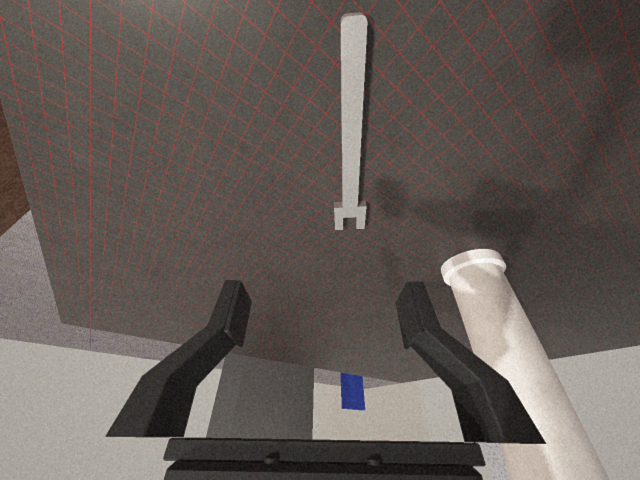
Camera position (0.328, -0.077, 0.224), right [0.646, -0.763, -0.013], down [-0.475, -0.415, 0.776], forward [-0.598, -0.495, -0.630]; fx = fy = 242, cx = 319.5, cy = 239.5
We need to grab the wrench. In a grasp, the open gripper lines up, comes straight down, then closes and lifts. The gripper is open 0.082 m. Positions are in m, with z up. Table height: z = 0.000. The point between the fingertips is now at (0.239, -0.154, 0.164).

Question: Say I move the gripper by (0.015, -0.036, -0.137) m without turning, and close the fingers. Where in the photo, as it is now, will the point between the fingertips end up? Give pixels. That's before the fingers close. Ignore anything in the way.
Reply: (363, 163)

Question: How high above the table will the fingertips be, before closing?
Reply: 0.027 m

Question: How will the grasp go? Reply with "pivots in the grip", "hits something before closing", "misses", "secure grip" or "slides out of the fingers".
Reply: misses

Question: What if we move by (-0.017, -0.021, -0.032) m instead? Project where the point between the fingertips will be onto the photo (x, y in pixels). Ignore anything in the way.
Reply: (330, 268)

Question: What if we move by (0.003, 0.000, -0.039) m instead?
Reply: (326, 234)

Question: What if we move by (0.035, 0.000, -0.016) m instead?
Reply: (370, 237)

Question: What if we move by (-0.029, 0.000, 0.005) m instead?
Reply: (291, 317)
